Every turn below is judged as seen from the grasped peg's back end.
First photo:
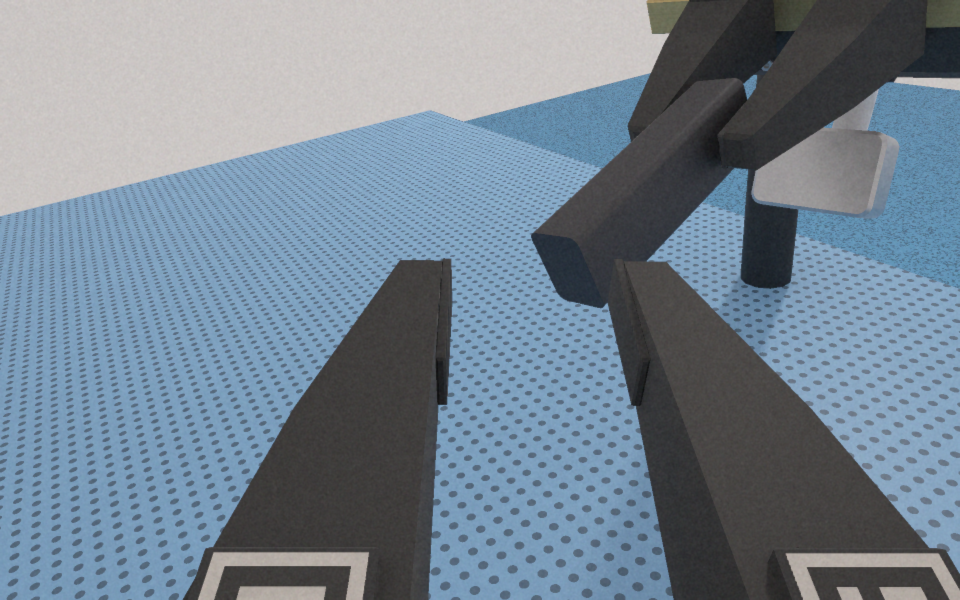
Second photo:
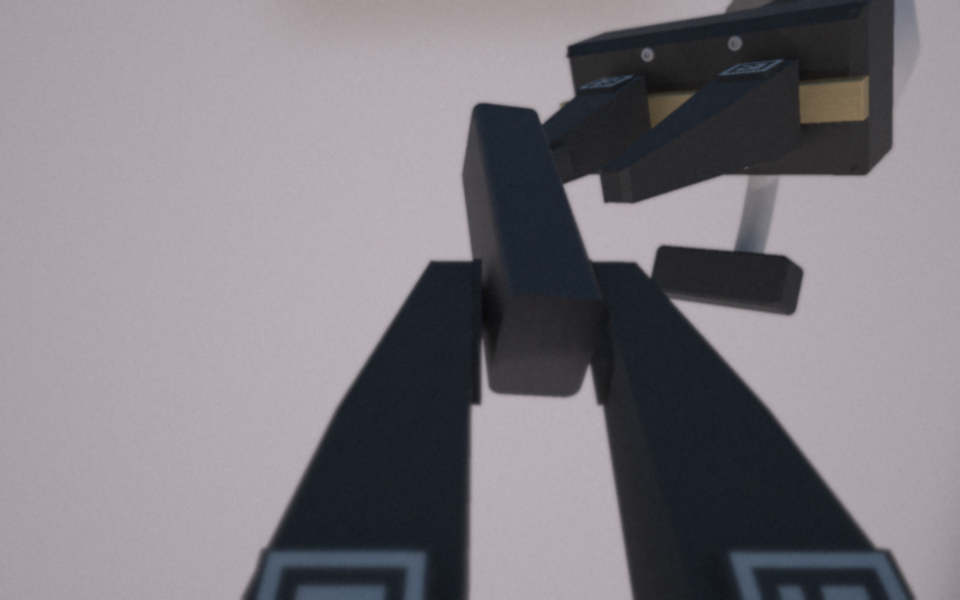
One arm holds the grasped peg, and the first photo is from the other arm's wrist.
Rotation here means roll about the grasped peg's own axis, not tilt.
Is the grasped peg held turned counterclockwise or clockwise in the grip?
clockwise

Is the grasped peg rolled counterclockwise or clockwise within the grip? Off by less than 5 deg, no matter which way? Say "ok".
clockwise

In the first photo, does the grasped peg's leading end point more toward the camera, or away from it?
toward
